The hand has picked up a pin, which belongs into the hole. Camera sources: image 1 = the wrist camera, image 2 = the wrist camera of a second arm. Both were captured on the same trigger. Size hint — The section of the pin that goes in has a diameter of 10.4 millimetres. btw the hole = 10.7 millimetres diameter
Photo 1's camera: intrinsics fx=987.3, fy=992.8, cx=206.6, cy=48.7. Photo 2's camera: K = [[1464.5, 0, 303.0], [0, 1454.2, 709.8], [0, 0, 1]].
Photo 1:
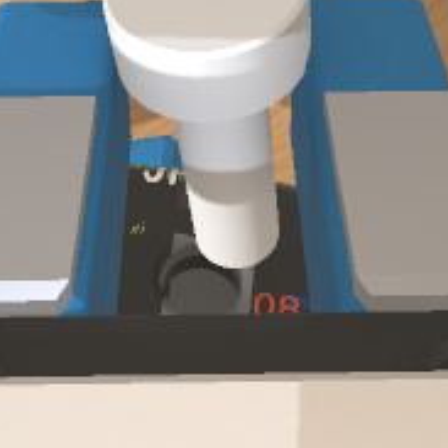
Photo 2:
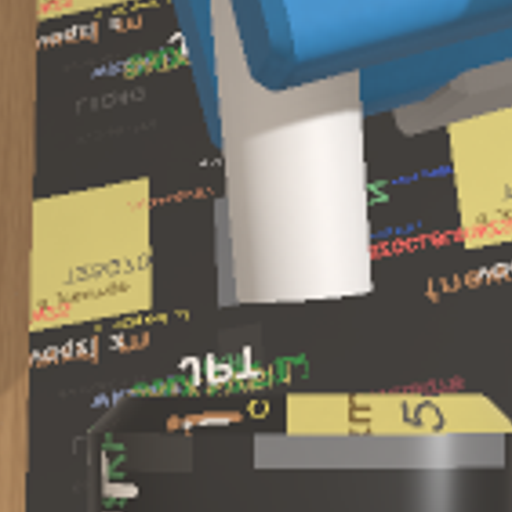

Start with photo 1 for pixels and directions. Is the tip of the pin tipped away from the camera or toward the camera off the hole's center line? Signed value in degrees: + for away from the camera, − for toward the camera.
-5
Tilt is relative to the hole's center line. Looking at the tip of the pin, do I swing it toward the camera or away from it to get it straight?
Away
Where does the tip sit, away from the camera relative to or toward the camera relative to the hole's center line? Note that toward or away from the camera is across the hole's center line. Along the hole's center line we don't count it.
away
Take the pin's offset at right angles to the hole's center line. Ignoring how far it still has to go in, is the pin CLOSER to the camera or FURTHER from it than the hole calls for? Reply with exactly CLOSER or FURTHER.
FURTHER
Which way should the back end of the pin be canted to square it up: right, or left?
It should be canted right.
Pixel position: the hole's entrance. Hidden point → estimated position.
(201, 276)
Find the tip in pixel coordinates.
(237, 231)
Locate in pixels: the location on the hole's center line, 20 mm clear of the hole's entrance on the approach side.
(207, 194)
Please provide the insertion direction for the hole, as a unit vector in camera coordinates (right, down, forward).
[-0.03, 0.64, 0.77]
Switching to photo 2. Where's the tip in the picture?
(304, 295)
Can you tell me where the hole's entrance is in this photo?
(338, 398)
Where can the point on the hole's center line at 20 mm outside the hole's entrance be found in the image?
(340, 119)
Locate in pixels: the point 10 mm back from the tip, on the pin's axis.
(294, 158)
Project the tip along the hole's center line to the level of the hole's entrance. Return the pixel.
(304, 398)
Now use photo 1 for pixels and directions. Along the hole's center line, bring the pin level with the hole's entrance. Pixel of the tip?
(233, 261)
